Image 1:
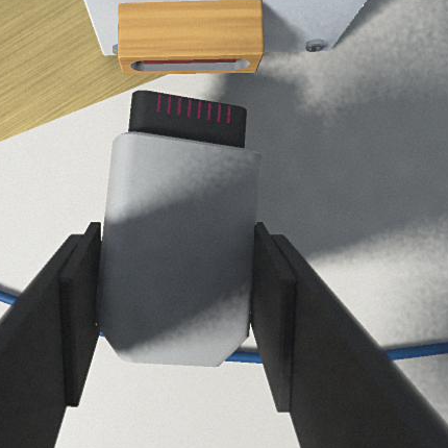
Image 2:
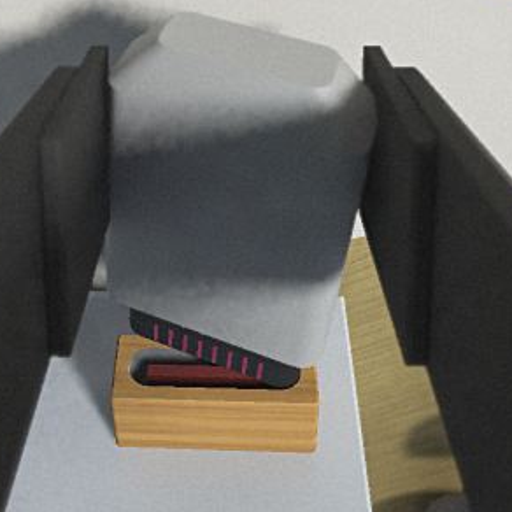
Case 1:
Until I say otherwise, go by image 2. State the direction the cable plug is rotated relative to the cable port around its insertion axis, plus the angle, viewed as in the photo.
clockwise, 17.5°

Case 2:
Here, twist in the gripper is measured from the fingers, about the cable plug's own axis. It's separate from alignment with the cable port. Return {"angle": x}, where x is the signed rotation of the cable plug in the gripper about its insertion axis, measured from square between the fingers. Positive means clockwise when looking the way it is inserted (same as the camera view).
{"angle": 17.5}

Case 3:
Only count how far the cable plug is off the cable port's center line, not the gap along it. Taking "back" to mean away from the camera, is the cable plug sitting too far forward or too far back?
too far forward

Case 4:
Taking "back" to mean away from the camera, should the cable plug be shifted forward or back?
back

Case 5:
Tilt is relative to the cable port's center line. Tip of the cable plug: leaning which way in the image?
Left

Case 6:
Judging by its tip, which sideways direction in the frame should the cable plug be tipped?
Right
